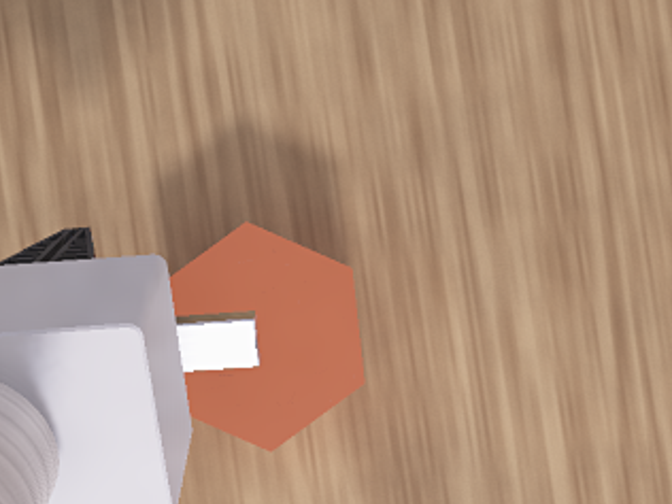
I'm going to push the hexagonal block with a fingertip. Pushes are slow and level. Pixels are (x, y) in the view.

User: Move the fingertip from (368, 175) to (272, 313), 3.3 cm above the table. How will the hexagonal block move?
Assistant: It slides along with almost no turn.
